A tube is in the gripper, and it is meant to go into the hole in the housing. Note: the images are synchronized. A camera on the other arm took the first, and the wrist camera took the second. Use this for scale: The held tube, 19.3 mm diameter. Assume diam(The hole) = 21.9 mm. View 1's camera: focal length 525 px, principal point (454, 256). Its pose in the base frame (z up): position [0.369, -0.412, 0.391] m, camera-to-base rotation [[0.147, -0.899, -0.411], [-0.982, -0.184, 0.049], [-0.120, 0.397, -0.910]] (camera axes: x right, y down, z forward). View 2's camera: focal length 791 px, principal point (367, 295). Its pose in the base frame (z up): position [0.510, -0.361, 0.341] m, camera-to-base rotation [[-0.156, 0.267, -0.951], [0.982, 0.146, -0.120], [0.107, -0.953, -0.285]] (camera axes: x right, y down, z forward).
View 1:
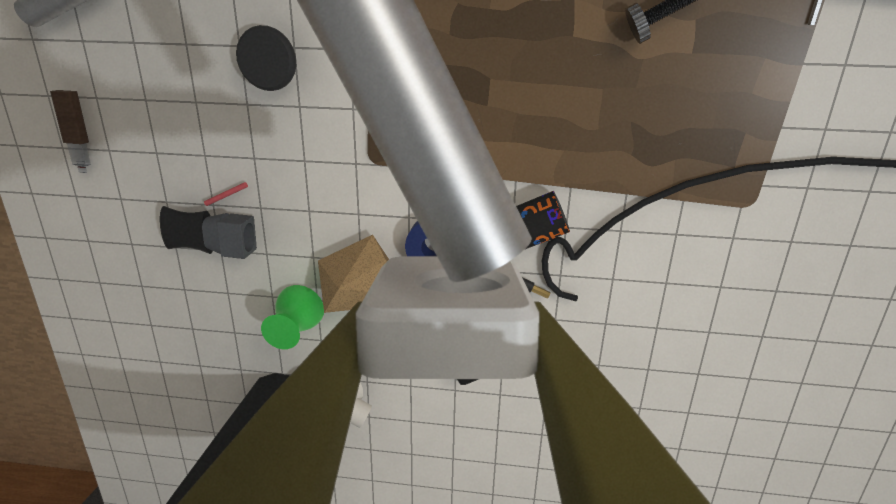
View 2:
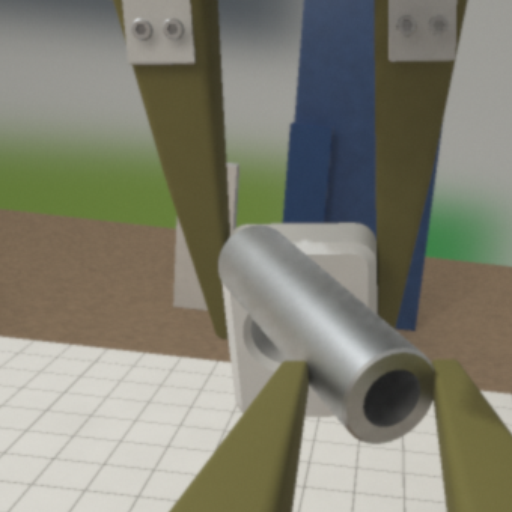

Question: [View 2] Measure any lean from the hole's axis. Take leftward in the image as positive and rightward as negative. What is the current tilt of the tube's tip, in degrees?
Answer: 26°
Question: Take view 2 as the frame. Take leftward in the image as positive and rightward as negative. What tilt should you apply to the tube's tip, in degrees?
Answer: -26°
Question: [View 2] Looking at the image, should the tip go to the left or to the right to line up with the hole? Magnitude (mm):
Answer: Right, 13.1 mm
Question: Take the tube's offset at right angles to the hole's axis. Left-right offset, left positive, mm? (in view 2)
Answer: 13.1 mm
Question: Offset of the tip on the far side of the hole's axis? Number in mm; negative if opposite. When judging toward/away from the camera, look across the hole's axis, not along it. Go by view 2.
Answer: -25.9
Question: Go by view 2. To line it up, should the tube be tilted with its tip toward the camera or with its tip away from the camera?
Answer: Tilt it 10° with its tip toward the camera.
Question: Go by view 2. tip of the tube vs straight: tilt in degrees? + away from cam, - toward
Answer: +10°
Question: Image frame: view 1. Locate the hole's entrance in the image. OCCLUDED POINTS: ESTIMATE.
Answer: (461, 279)
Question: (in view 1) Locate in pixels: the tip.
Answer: (489, 257)
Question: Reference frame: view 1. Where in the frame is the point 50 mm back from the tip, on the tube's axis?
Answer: (372, 32)
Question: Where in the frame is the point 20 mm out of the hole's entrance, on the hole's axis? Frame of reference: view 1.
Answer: (462, 205)
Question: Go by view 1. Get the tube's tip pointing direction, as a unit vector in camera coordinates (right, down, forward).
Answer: [0.46, 0.86, 0.23]
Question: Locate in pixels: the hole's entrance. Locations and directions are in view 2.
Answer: (288, 335)
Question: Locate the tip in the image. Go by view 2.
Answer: (255, 262)
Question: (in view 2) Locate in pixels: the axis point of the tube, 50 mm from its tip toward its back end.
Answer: (341, 347)
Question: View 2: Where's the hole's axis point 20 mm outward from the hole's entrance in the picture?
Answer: (281, 374)
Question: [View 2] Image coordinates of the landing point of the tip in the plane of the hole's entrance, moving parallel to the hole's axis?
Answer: (261, 242)
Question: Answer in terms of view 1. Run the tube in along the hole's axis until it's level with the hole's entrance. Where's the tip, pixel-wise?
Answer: (488, 313)
